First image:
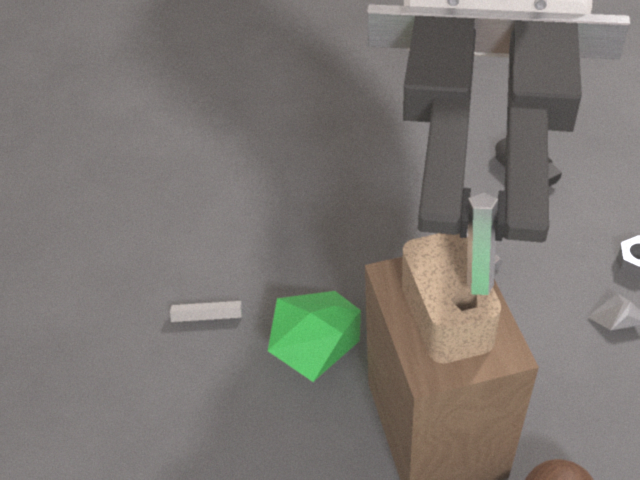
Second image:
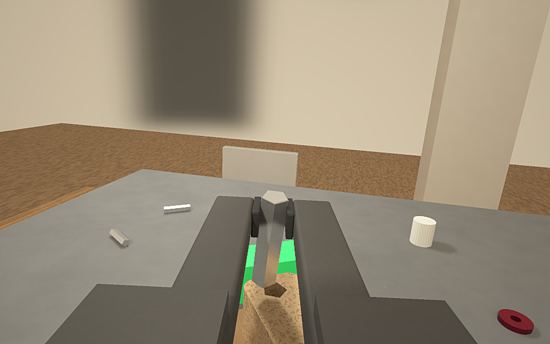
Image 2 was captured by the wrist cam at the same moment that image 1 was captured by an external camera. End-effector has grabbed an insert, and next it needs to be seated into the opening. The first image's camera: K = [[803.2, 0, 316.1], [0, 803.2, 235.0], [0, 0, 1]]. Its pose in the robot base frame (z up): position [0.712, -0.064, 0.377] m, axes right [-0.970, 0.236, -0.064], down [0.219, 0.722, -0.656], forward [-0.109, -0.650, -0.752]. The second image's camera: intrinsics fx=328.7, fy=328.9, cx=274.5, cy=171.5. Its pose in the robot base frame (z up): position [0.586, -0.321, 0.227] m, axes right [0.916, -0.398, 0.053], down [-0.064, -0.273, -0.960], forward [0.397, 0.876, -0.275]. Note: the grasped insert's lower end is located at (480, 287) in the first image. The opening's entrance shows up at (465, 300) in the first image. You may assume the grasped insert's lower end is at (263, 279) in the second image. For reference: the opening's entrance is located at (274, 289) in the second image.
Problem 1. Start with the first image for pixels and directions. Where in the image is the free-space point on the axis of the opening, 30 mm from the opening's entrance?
(472, 245)
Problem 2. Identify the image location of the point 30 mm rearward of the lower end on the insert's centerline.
(482, 219)
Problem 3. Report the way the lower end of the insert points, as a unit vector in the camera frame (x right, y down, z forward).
[0.10, 0.78, 0.62]
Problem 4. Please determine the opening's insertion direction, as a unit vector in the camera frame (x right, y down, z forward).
[0.06, 0.66, 0.75]
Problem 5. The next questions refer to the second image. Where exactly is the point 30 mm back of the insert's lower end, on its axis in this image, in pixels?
(272, 215)
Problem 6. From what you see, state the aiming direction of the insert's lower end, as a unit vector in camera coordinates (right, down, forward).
[-0.12, 0.90, 0.43]
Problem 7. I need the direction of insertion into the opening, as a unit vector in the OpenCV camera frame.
[-0.05, 0.96, 0.28]
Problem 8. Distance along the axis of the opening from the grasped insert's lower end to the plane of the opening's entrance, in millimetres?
5.7 mm
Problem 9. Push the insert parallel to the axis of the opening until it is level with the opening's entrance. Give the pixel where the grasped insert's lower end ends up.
(263, 292)
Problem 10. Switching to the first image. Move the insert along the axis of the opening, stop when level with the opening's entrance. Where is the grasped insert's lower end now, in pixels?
(478, 297)
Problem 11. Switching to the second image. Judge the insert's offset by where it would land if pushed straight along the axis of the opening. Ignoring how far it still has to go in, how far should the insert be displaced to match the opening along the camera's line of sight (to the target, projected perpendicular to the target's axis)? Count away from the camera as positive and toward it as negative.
+1.9 mm
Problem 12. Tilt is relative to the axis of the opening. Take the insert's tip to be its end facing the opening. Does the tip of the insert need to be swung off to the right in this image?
Yes.
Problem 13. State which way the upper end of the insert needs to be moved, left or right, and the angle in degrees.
Left, 4 degrees
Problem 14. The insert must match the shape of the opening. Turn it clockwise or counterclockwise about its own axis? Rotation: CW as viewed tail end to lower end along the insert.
Counterclockwise
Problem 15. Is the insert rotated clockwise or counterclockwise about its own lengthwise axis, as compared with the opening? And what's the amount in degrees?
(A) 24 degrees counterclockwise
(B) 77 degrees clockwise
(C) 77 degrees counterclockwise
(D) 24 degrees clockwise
D
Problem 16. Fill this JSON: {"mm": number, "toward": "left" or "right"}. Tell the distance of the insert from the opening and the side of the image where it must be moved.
{"mm": 4.6, "toward": "right"}
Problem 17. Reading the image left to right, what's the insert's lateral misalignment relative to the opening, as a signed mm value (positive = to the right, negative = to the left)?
-4.6 mm
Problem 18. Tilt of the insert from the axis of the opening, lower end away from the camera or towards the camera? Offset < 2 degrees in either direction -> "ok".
Away
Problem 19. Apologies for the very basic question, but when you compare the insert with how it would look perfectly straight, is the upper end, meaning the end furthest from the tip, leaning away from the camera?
No
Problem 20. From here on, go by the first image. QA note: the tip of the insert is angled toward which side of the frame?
Right
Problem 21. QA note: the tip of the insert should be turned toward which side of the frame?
Left
